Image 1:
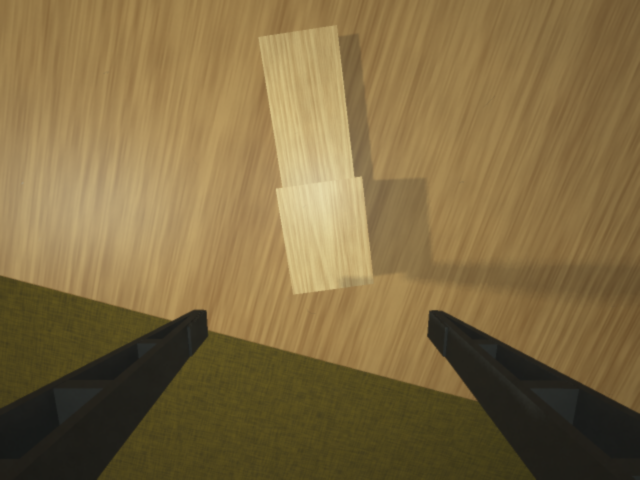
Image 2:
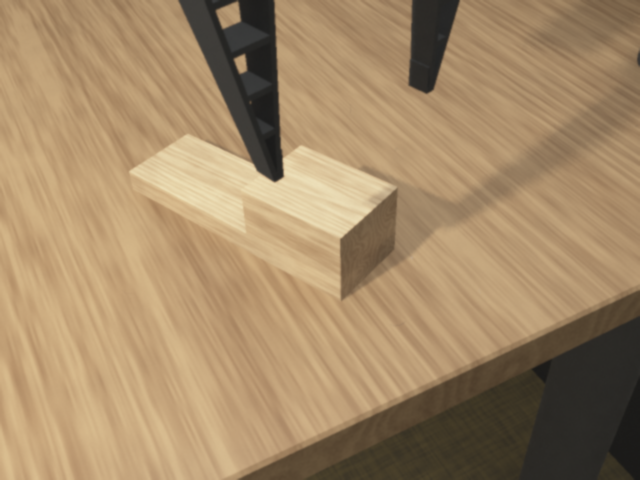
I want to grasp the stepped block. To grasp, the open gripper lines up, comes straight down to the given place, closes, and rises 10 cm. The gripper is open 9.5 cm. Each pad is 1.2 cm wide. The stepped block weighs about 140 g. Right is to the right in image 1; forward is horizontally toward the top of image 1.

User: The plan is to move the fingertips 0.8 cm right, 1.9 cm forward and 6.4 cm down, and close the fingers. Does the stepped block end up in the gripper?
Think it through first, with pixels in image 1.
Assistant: Open fingertips: [258, 249] and [402, 250]
Their height above the table: 3.7 cm
Way in: clear.
The fingers overlap it by 0.9 cm from their tips.
Width at the pads: 5.4 cm
Once gripped, the pads press on it about 10° from head-on.
Weight: about 140 g
Center of mass: [320, 195], 3.6 cm horizontally from the middle of where it's gripped
The pads can hold that.
Answer: Yes.

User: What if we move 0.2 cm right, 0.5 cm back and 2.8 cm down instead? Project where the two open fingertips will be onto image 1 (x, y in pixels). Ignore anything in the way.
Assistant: [234, 306] and [409, 306]

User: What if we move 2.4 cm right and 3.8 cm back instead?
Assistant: [267, 401] and [475, 401]

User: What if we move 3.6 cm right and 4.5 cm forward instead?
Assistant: [288, 219] and [523, 220]

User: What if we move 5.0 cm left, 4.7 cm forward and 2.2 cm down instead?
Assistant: [117, 210] and [313, 211]
